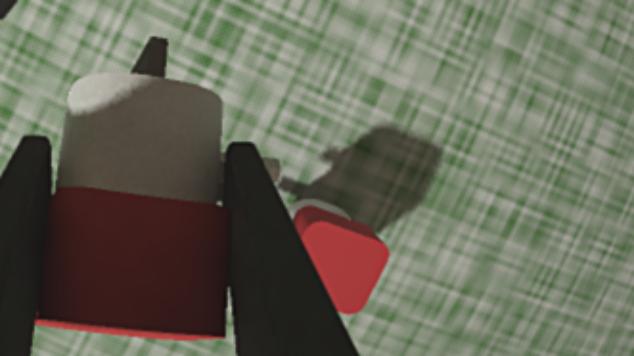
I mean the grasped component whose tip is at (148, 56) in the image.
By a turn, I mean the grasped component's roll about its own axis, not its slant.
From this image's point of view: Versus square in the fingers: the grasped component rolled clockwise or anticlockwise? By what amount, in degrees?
Clockwise, 11°
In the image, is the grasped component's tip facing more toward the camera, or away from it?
Away
